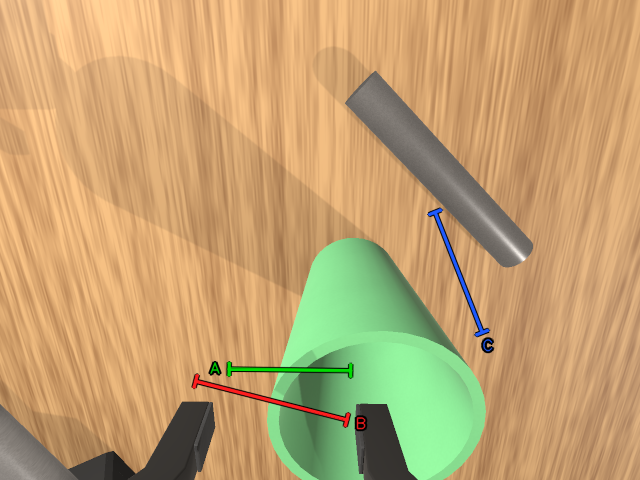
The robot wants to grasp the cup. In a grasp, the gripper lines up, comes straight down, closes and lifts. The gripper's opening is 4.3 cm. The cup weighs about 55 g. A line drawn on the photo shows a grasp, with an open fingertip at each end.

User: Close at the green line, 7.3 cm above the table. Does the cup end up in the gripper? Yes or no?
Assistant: Yes
